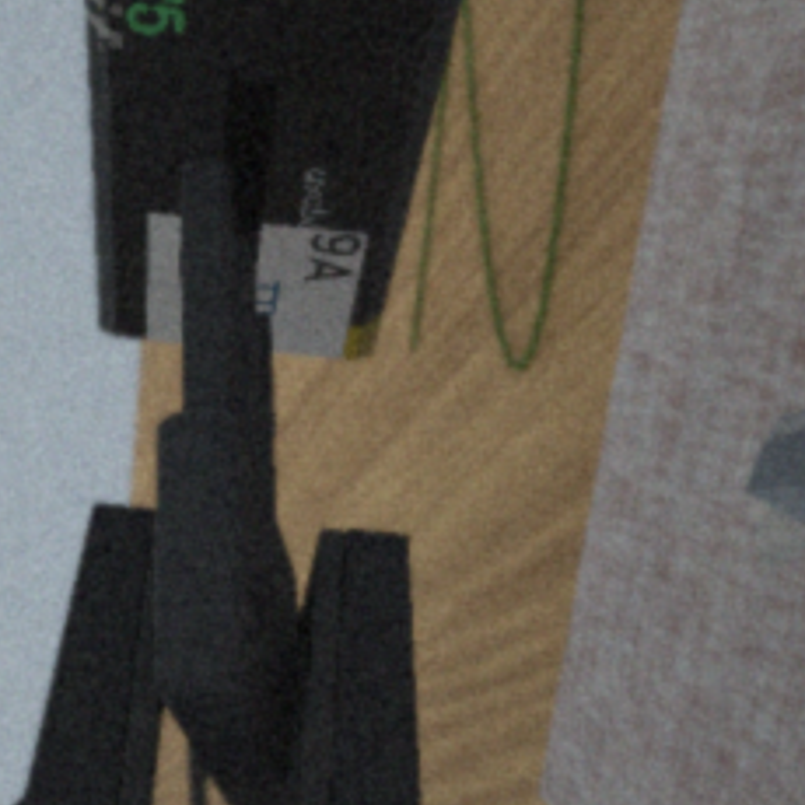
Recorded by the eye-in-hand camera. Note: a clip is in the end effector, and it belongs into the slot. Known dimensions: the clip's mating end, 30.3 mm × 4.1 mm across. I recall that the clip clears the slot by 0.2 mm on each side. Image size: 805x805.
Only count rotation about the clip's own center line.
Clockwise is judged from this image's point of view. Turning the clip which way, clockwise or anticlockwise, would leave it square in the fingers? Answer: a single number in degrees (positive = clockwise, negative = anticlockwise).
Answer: 13.1

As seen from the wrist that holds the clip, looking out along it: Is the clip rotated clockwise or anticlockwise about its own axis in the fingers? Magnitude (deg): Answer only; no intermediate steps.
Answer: anticlockwise, 13.1 degrees

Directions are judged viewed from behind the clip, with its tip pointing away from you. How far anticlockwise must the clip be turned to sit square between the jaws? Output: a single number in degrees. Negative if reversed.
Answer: -13.1

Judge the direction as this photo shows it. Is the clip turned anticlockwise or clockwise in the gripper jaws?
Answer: anticlockwise
